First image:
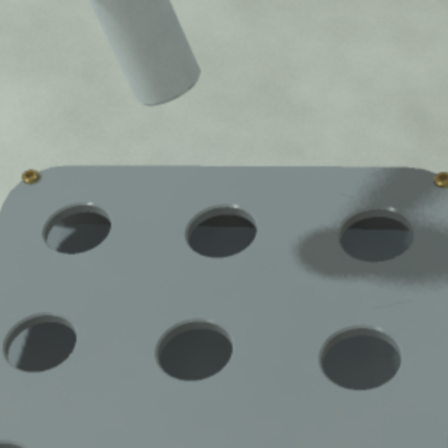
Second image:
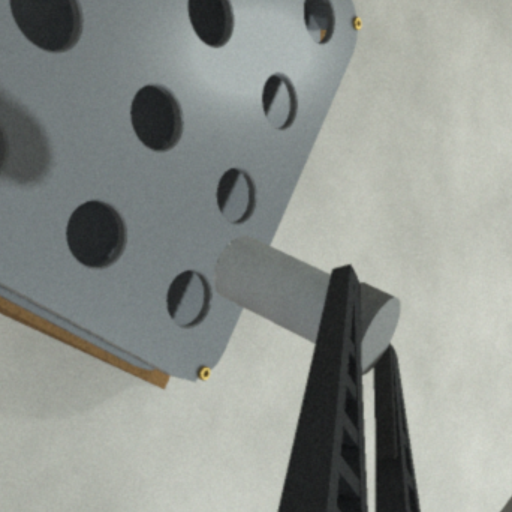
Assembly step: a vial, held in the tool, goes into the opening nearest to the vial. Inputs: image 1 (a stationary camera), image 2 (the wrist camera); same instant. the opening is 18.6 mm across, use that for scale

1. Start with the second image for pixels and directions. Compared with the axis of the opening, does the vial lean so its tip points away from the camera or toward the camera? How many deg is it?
11° toward
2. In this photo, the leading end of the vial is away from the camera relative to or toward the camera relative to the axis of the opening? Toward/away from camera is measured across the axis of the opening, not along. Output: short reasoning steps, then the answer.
The second image: tip at (233, 265), opening at (97, 234)
The first image: tip at (169, 88), opening at (221, 230)
Let g be the gap along the axis, d the offset away from the second image's camera, and s the offset downward in the second image
s ≈ 3.5 mm
In the second image it looks 31.7 mm out along the axis: 0.59 g + 0.81 d - 0.01 s = 31.7
In the first image it looks 35.1 mm out along the axis: 0.71 g - 0.09 d + 0.7 s = 35.1
Solving: g = 46.6 mm, d = 5.2 mm
Answer: Away
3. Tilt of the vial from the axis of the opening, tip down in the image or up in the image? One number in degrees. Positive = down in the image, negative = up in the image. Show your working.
Tip at (233, 265)
30 mm back along its center line: (333, 314)
If it were straight, that would be at (330, 278)
The difference has a component of 36.2 px down in the image
At about 4.31 px/mm, that's 36.2 / 4.31 = 8.4 mm
Its tail end leans asin(8.4 / 30) = 16° that way, so its tip points up in the image
Answer: -16
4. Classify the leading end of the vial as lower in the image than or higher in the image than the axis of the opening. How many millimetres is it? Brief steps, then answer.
Tip at (233, 265), opening at (97, 234)
Gap along the axis ≈ 46.8 mm
Pushed straight in, it lands at (113, 248)
Its miss has a component of 12.5 px down in the image
Scale that way ≈ 3.56 px/mm
Offset = 12.5 / 3.56 = 3.5 mm
Answer: 3.5 mm lower
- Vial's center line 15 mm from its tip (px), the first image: (143, 31)
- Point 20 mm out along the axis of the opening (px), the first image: (211, 174)
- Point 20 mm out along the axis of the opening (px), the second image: (145, 240)
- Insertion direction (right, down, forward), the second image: [-0.85, -0.15, 0.51]
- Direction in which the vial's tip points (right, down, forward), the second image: [-0.86, -0.42, 0.30]
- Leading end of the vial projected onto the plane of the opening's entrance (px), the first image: (198, 227)
